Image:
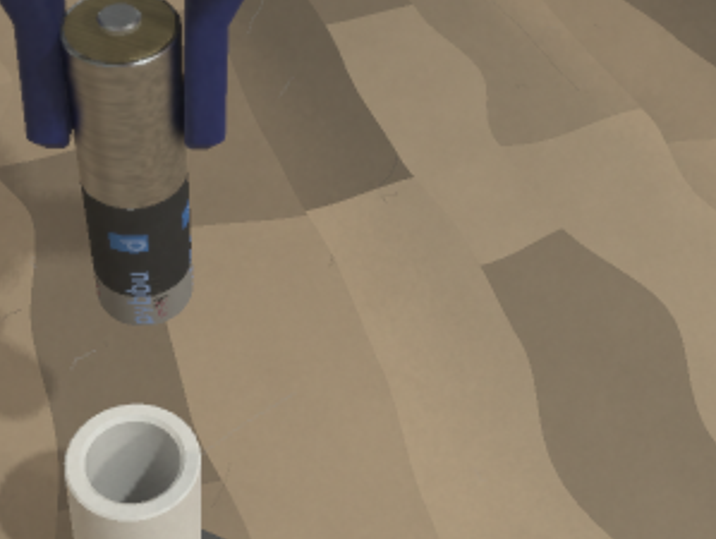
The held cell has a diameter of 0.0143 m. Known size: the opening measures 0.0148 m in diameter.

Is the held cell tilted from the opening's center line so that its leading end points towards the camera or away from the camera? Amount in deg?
6° away

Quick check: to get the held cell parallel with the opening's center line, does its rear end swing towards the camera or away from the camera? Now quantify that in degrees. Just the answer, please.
6° away

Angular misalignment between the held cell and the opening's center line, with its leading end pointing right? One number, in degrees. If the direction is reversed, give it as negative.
2

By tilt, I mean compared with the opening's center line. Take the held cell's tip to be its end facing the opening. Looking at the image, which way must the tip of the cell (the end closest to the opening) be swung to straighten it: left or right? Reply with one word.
left

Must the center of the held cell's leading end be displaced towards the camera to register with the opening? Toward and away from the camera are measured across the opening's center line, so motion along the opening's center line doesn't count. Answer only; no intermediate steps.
Yes

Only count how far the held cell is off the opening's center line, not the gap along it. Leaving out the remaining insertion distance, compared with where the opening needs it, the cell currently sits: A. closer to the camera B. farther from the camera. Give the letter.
B

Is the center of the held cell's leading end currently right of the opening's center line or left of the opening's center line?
Right

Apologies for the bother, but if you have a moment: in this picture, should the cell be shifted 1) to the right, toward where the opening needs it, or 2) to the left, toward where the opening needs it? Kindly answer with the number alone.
2
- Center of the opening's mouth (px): (132, 458)
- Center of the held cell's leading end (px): (145, 288)
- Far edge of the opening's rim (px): (130, 418)
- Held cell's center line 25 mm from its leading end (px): (134, 173)
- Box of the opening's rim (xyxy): [84, 418, 180, 500]
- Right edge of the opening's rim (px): (180, 454)
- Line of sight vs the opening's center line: 34°
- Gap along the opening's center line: 23.8 mm
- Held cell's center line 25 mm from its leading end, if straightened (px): (139, 160)
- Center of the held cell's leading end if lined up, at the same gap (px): (125, 358)
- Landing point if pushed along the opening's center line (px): (150, 388)
